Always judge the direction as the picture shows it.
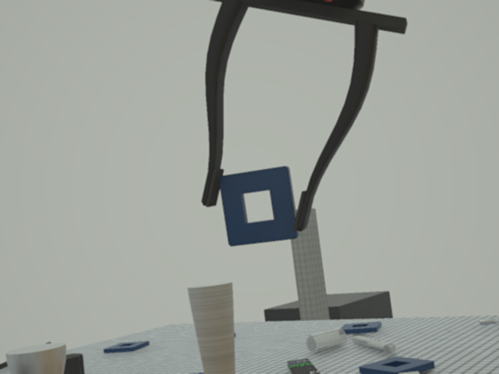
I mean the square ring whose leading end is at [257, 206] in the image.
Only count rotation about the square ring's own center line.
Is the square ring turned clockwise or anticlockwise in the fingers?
anticlockwise
